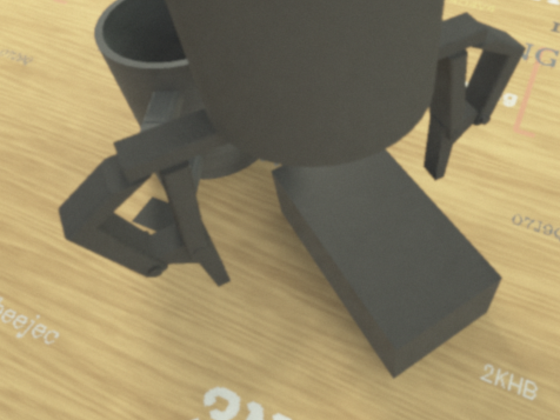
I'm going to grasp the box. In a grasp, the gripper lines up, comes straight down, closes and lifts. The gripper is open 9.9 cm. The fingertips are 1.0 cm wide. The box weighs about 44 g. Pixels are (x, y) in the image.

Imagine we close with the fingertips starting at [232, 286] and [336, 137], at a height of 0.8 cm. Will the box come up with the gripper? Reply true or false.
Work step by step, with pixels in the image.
Way in: clear.
The fingers overlap it by 2.7 cm from their tips.
They meet a corner or a slope.
That's too steep for friction to hold.
Answer: false
